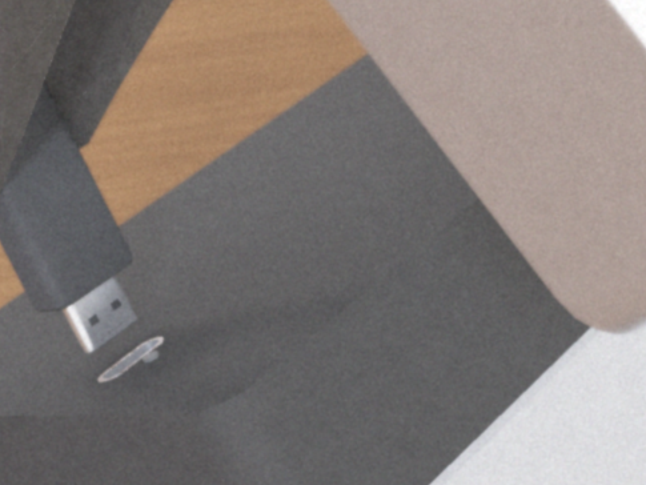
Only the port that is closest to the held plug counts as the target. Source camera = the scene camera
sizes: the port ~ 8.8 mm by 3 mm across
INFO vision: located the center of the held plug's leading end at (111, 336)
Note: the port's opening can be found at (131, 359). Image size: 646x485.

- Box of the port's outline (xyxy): [103, 340, 158, 379]
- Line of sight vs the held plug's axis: 75°
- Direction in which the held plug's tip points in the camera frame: [0.43, 0.89, 0.14]
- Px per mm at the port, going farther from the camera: 2.3
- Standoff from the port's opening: 2.6 mm
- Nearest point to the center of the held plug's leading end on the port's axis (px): (121, 340)
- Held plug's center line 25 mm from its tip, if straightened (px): (19, 155)
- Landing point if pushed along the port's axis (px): (121, 355)
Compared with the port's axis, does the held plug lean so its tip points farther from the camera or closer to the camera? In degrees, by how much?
0°
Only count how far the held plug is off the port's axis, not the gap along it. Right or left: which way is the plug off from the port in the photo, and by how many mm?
Left, 0.8 mm
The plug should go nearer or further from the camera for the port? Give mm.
Nearer, 3.8 mm.
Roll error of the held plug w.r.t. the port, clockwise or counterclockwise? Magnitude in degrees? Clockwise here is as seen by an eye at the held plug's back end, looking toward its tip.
Clockwise, 2°
